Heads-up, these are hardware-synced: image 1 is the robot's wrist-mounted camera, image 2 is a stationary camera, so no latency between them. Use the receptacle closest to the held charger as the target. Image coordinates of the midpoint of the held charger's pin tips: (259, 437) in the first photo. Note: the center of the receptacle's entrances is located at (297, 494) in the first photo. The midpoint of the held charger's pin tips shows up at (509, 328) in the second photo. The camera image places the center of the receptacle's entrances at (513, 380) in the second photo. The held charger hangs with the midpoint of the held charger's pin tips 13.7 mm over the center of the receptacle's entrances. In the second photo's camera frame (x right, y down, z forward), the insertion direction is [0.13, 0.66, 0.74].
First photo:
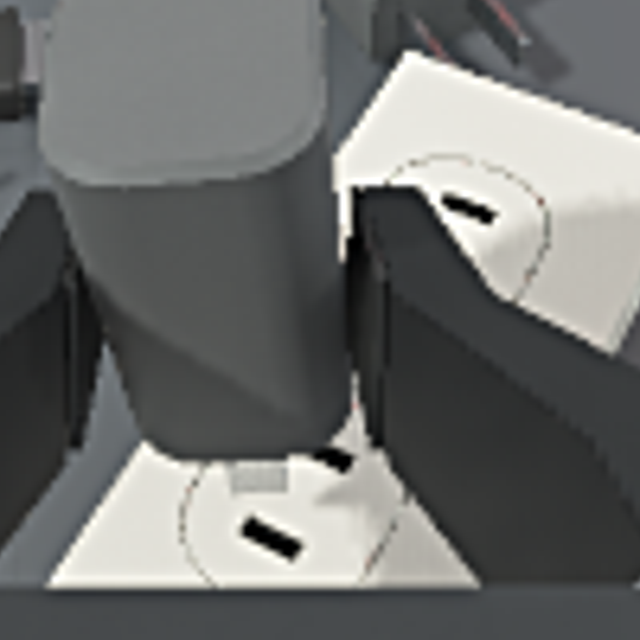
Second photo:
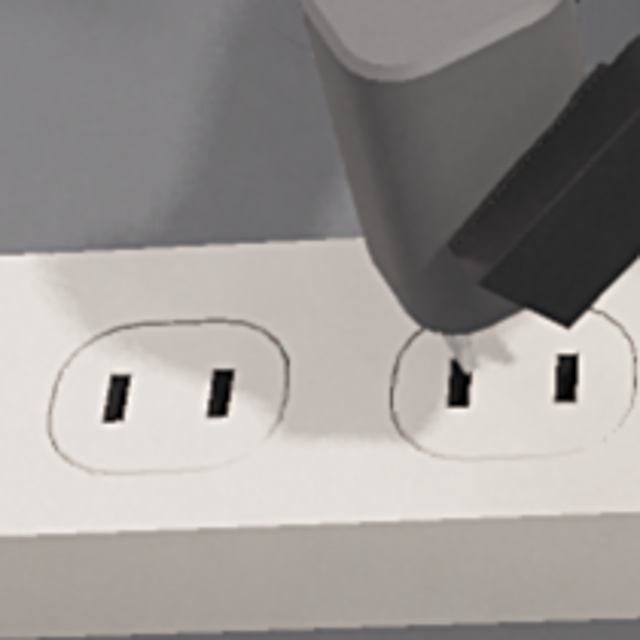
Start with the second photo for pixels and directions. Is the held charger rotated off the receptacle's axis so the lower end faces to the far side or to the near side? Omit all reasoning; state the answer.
Far side
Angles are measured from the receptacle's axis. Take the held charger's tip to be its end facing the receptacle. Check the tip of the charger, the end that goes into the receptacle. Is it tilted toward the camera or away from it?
Away from it
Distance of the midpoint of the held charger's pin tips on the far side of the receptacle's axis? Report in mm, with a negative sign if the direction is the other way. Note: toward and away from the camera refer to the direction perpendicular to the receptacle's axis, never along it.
-4
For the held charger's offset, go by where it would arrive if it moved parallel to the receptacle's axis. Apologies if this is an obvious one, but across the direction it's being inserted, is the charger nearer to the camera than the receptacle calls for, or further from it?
nearer
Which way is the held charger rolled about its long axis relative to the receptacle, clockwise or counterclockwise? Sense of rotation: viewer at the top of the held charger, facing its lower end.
Counterclockwise
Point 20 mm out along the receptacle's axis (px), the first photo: (293, 412)
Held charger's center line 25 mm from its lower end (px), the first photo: (232, 308)
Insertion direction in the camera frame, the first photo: [0.08, 0.58, 0.81]
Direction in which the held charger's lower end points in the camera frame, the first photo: [0.14, 0.60, 0.79]
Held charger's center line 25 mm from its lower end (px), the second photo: (479, 191)
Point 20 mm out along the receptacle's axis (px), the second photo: (489, 269)
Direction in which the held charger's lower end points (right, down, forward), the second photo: [0.13, 0.61, 0.78]
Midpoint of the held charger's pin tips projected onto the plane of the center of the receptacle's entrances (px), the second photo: (525, 403)
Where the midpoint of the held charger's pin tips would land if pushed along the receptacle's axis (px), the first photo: (264, 491)
